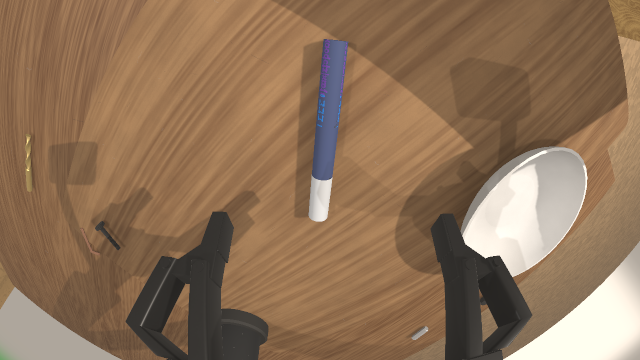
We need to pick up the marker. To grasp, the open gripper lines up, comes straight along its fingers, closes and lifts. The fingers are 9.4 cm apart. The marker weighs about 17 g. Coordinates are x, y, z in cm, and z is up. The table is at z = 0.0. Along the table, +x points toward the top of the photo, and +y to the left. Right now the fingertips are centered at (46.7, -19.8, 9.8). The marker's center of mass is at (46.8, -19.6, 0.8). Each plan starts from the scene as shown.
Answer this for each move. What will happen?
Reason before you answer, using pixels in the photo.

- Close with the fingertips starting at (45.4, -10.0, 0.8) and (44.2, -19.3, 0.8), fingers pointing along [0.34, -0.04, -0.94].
Open fingertips: (203, 159) and (321, 171)
Their height above the table: 0.8 cm
Way in: a finger hits the marker at (321, 187).
Answer: A finger hits the marker on the way in.

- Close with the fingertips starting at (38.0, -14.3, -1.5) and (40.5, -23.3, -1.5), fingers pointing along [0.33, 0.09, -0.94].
Open fingertips: (269, 215) and (364, 193)
Their height above the table: -1.5 cm
Way in: a finger hits the table at (266, 236).
Answer: A finger hits the table on the way in.

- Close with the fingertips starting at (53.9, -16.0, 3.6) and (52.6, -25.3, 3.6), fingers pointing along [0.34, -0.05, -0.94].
Open fingertips: (260, 41) and (424, 68)
Their height above the table: 3.6 cm
Way in: clear.
Between the pads: nothing. They close 1.8 cm short of it.
Answer: The fingers miss it, and close on air.

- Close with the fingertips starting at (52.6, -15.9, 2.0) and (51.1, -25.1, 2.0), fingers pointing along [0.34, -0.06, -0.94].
Open fingertips: (265, 61) and (412, 87)
Their height above the table: 2.0 cm
Way in: clear.
Between the pads: nothing. They close 0.2 cm short of it.
Answer: The fingers miss it, and close on air.
